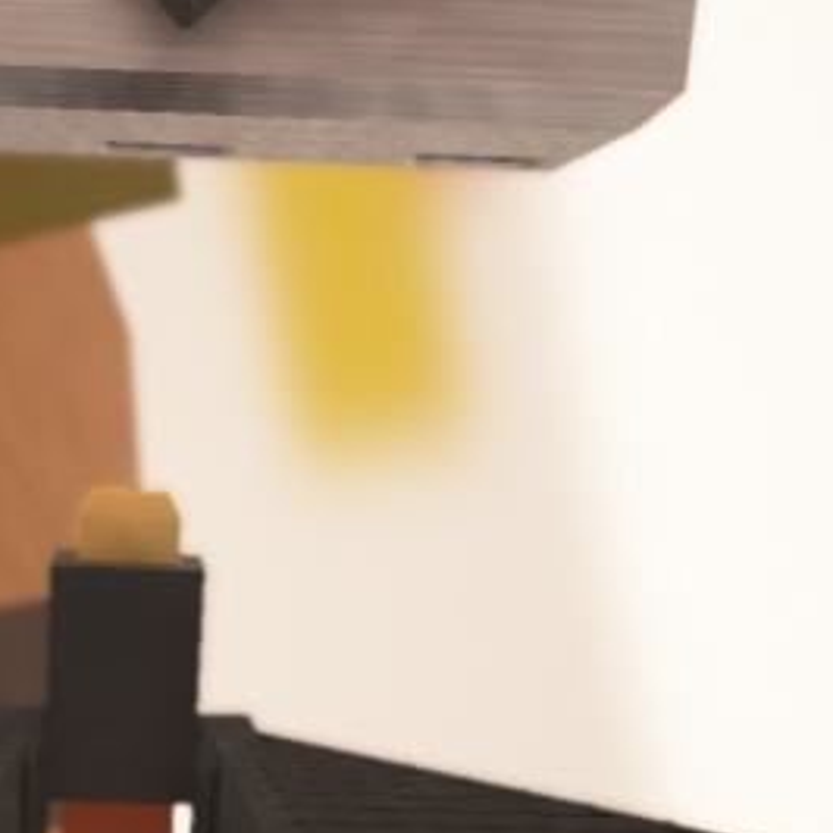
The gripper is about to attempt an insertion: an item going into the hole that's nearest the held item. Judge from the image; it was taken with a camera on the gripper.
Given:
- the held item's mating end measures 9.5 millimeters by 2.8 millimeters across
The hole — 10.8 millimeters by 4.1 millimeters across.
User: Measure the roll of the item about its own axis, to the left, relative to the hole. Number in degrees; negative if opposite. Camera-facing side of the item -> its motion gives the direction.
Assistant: 0
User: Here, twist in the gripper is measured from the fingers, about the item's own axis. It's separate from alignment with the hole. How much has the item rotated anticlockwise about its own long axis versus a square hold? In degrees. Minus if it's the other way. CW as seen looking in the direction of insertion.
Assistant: 0
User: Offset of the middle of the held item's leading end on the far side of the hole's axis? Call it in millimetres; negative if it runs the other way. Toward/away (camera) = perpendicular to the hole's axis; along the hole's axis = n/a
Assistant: 0.1
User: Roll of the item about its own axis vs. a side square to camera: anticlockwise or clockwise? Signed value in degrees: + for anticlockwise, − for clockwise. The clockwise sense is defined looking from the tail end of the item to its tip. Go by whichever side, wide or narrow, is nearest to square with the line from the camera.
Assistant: 0
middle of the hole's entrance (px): (166, 149)
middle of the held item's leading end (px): (130, 490)
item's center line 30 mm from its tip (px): (119, 798)
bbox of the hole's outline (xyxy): [103, 142, 230, 156]
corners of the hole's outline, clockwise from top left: (103, 142), (230, 147), (226, 156), (104, 151)
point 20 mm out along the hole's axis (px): (157, 385)
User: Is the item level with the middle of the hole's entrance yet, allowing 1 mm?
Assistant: no
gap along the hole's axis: 29.6 mm
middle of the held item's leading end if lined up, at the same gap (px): (153, 491)
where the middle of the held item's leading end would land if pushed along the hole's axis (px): (142, 149)
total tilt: 1°
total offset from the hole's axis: 2.1 mm
